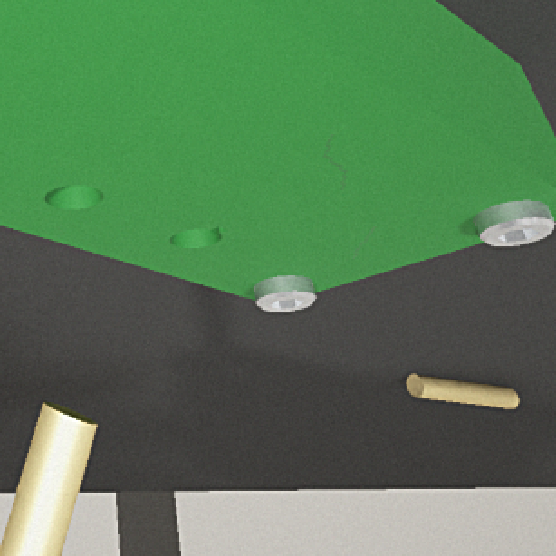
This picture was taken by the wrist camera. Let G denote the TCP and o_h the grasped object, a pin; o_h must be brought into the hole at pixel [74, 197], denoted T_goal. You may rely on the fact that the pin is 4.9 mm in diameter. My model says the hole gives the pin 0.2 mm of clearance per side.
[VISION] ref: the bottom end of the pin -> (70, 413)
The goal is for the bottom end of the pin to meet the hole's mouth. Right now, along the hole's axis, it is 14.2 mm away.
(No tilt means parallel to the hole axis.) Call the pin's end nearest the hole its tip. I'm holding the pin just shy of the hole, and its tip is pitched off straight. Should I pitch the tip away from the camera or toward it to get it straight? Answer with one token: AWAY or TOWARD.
AWAY

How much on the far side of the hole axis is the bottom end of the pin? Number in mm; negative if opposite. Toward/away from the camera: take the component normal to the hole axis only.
11.9

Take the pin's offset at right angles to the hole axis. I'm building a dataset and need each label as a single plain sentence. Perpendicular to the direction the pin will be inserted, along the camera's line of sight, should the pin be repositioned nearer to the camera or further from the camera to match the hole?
It should be repositioned nearer to the camera.

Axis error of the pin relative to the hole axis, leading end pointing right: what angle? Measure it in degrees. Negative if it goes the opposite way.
21.2

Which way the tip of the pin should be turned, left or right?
It should be turned to the left.

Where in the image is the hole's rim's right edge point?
(104, 196)

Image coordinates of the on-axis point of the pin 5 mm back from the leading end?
(51, 479)

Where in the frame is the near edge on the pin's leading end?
(67, 416)

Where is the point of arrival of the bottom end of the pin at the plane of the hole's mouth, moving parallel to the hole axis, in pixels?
(64, 245)

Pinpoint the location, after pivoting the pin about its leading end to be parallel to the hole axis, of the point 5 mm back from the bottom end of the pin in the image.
(72, 483)

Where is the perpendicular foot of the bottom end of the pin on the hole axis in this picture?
(82, 381)
